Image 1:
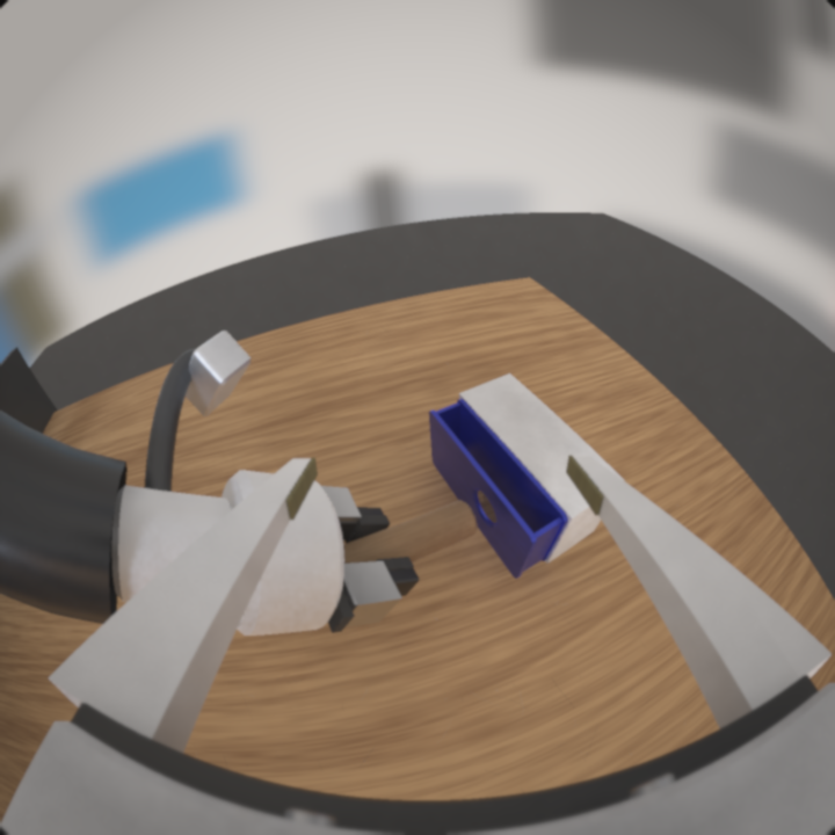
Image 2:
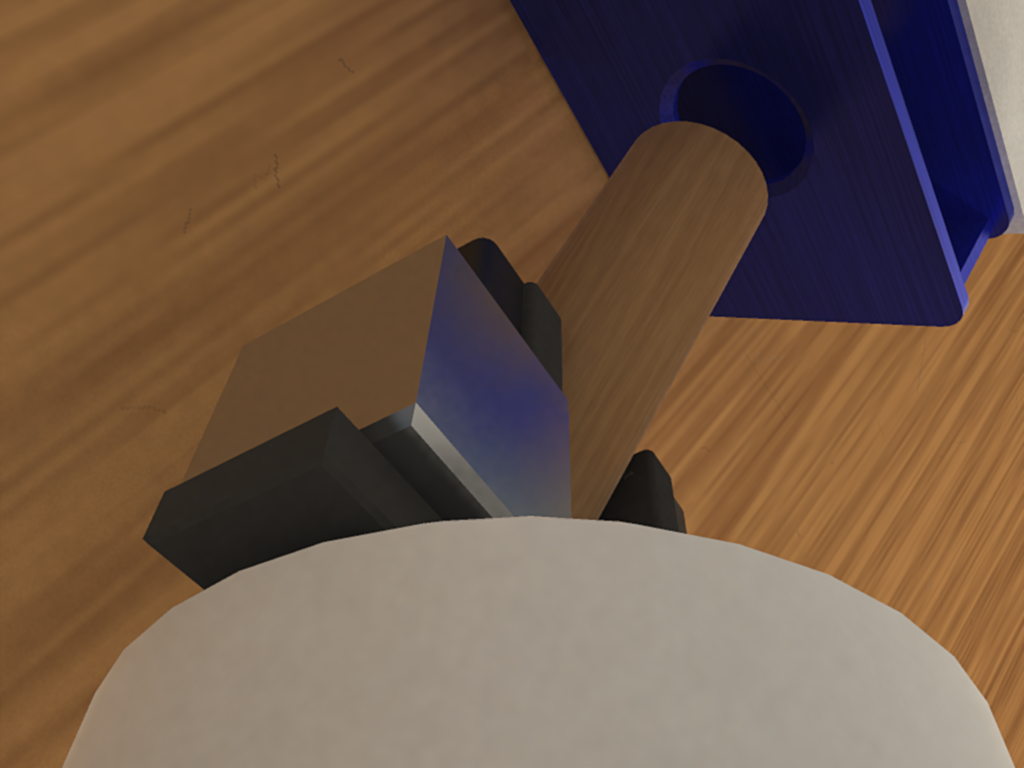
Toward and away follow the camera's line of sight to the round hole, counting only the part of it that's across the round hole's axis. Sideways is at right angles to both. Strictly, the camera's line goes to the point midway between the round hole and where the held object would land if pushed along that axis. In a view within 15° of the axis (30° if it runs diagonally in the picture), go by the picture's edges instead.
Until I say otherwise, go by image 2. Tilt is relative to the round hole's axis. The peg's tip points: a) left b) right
a
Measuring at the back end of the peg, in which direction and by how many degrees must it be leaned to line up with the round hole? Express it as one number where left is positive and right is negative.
+3°
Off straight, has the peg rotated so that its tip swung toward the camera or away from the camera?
Away from the camera
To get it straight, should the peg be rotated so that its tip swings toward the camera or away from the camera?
Toward the camera
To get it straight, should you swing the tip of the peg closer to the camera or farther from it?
closer
